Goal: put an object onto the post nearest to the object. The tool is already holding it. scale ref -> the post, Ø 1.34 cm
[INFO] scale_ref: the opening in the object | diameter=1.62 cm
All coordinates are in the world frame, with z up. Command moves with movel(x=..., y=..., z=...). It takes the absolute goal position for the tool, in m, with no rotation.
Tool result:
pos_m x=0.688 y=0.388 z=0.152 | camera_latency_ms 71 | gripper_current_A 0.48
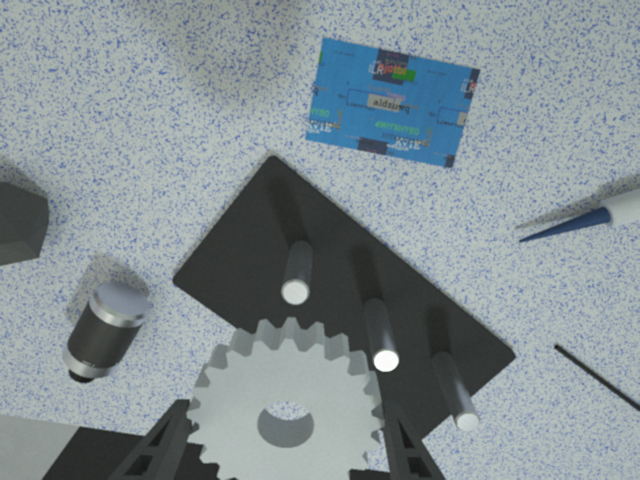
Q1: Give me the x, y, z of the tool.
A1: x=0.688 y=0.388 z=0.152
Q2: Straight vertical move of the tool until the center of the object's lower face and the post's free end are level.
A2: movel(x=0.688, y=0.388, z=0.071)
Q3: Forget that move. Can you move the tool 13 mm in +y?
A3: movel(x=0.688, y=0.401, z=0.152)
